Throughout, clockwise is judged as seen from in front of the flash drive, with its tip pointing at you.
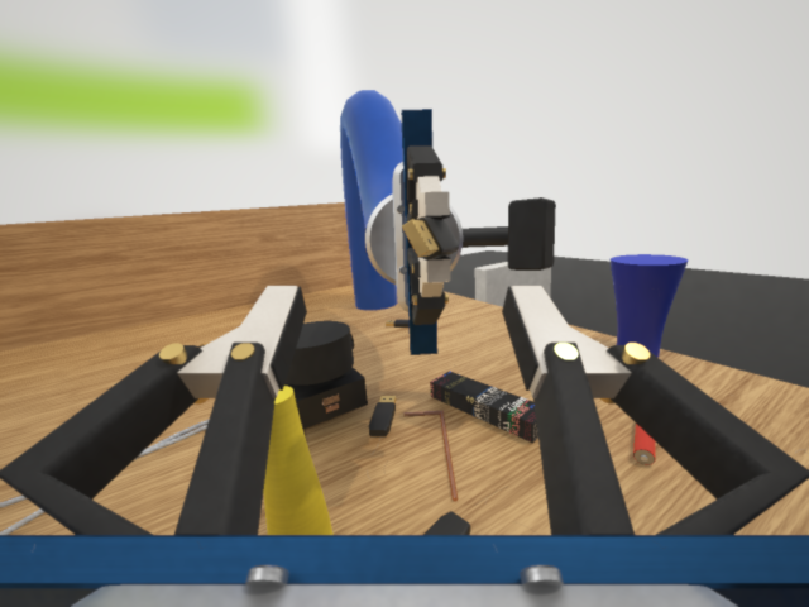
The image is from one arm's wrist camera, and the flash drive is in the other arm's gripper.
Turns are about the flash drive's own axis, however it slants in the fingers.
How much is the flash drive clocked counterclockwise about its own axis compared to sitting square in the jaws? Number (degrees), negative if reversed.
29
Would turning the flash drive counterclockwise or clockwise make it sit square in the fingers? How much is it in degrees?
clockwise, 29°
